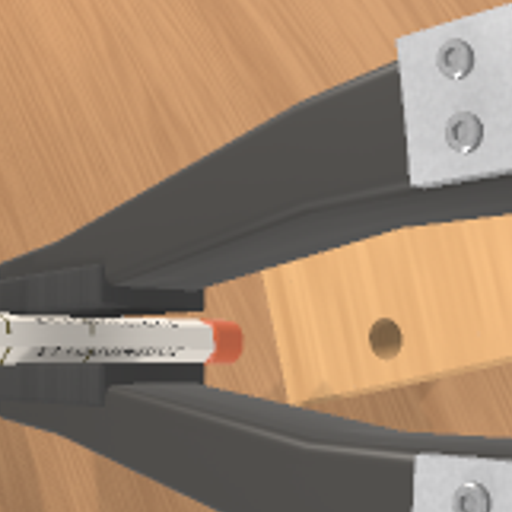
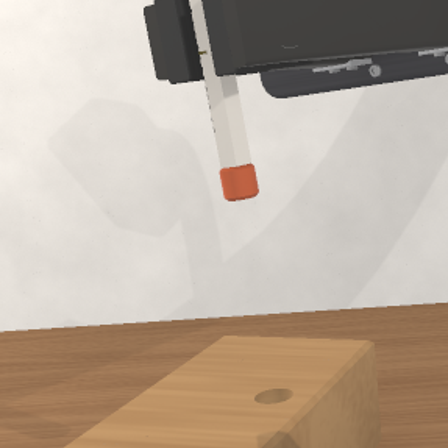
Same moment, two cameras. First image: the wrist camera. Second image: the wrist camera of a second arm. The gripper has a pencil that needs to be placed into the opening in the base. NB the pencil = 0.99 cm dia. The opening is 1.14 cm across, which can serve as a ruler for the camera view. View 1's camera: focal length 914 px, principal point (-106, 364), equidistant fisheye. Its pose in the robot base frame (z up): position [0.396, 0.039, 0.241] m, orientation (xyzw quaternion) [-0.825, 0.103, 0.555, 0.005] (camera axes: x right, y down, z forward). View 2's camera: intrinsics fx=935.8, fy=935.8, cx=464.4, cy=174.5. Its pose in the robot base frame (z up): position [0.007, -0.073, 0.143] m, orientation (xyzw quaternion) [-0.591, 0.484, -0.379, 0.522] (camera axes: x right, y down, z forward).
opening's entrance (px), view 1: (385, 339)
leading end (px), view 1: (231, 342)
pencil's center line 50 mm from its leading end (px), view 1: (47, 339)
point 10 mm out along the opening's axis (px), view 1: (363, 342)
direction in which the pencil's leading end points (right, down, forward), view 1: [0.92, 0.00, 0.38]
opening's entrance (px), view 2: (274, 396)
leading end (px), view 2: (242, 198)
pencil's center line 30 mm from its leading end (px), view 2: (222, 93)
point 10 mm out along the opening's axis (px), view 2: (271, 363)
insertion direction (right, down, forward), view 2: [0.06, 0.98, 0.17]
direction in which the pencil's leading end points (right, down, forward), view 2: [0.15, 0.98, 0.12]
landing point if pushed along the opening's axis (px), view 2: (261, 394)
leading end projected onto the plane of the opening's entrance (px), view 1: (383, 322)
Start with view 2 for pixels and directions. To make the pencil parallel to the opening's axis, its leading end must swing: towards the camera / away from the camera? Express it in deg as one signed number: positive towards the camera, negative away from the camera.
-4
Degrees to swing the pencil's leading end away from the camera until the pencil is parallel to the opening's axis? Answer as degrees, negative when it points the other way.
4
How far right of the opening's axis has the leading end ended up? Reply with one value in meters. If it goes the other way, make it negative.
-0.0035
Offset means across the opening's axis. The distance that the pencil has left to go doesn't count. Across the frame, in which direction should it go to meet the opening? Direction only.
right
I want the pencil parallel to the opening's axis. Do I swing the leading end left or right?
left
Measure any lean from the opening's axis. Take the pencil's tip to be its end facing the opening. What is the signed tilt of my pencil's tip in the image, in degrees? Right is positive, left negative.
5°
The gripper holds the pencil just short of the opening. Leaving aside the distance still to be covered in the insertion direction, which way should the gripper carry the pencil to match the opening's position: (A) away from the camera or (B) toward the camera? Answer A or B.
B
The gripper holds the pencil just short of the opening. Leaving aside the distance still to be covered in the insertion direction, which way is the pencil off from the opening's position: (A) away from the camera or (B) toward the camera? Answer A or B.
A
